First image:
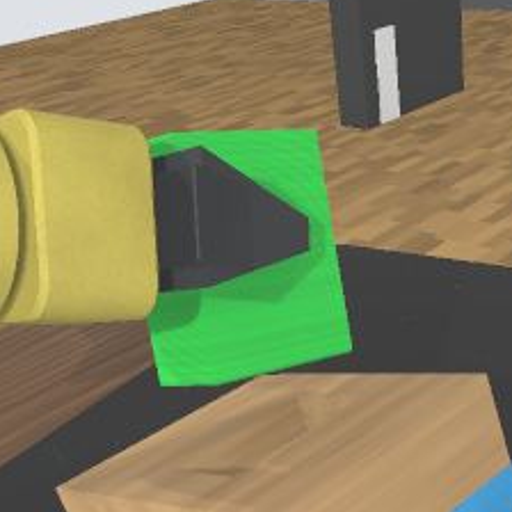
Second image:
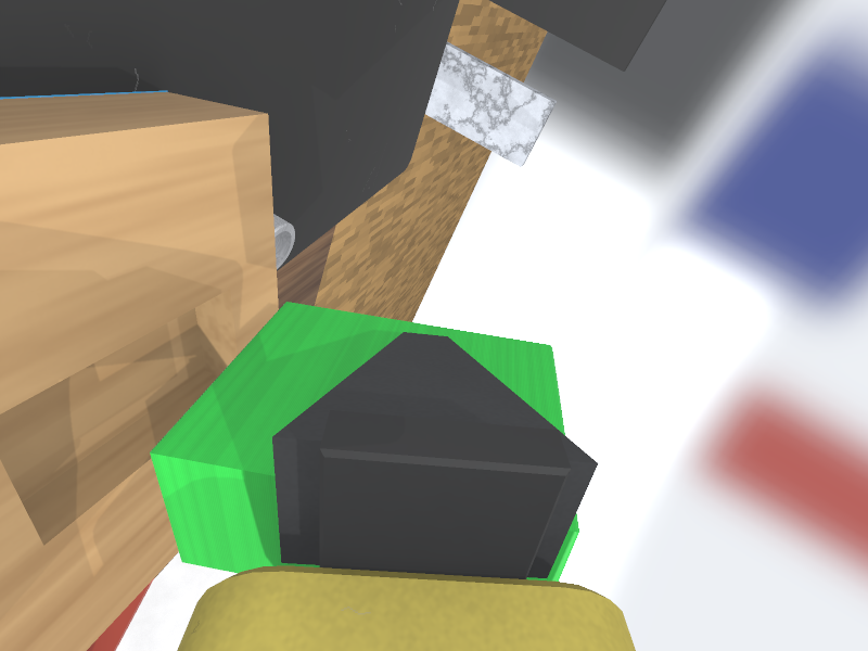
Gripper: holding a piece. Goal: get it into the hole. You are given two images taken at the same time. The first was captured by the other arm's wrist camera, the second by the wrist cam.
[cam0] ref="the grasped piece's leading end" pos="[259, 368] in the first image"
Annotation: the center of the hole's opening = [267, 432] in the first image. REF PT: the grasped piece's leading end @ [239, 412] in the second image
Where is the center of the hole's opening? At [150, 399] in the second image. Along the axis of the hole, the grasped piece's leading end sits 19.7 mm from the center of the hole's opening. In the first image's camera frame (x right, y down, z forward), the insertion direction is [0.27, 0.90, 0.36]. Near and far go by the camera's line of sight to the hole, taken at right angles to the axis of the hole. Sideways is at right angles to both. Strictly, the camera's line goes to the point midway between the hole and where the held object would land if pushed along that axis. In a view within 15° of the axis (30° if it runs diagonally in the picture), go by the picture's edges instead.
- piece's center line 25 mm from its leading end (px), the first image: [244, 289]
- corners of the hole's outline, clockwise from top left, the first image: [170, 469], [296, 395], [360, 397], [233, 476]
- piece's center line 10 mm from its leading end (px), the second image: [282, 420]
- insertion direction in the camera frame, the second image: [-0.93, -0.28, 0.22]
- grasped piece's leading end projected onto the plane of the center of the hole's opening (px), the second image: [169, 385]
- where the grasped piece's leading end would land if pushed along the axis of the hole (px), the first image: [279, 425]
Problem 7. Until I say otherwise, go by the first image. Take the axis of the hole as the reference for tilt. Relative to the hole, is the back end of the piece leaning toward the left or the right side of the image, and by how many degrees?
Toward the right side, 9 degrees
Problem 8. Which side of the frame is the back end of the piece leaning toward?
Right
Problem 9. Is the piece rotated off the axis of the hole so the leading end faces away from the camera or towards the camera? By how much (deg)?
8° towards
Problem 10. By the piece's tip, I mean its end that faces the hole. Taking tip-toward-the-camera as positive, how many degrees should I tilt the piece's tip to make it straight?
-8 degrees
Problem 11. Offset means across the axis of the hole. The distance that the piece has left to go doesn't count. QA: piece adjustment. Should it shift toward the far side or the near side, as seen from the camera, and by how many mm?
Near side, 3.1 mm
